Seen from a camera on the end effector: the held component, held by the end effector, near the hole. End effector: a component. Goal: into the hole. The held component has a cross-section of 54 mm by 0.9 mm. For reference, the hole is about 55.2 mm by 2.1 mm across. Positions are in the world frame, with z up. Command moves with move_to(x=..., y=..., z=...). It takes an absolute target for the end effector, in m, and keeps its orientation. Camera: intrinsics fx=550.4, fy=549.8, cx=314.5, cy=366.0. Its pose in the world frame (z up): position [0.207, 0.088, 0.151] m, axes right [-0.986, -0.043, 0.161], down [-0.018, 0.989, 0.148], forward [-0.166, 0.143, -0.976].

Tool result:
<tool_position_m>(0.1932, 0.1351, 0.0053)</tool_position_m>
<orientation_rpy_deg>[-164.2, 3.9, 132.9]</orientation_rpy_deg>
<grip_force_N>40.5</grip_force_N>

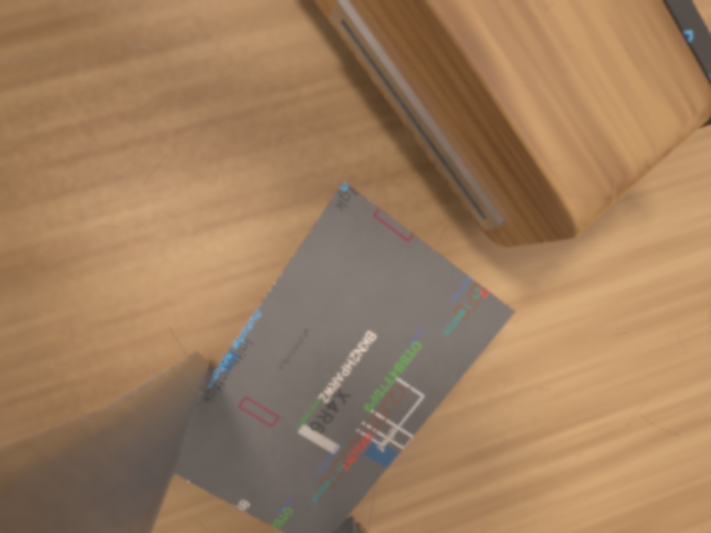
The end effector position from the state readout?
(0.1932, 0.1351, 0.0053)
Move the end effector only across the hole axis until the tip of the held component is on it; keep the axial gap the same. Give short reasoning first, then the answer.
Now at (0.1932, 0.1351, 0.0053)
Move by (0.0169, -0.0182, -0.0005)
x: 0.1932 + 0.0169 = 0.2101
y: 0.1351 - 0.0182 = 0.1169
z: 0.0053 - 0.0005 = 0.0048
Answer: move_to(x=0.2101, y=0.1169, z=0.0048)
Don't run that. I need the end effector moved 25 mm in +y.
move_to(x=0.1932, y=0.1601, z=0.0053)
